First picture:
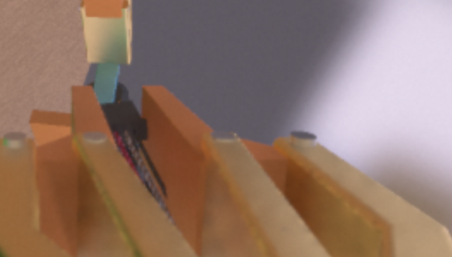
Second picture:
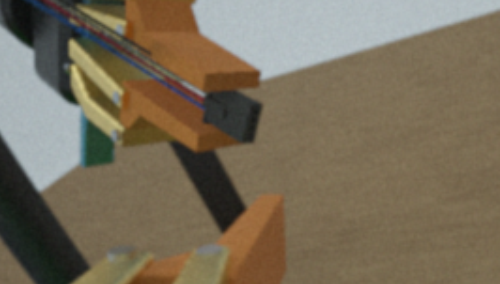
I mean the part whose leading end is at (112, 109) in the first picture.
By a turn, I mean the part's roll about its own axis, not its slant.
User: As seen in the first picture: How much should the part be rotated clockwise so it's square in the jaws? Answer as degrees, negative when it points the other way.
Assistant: 8
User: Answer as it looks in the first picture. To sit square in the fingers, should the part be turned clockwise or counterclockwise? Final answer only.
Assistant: Clockwise
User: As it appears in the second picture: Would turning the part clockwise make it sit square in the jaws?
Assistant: No
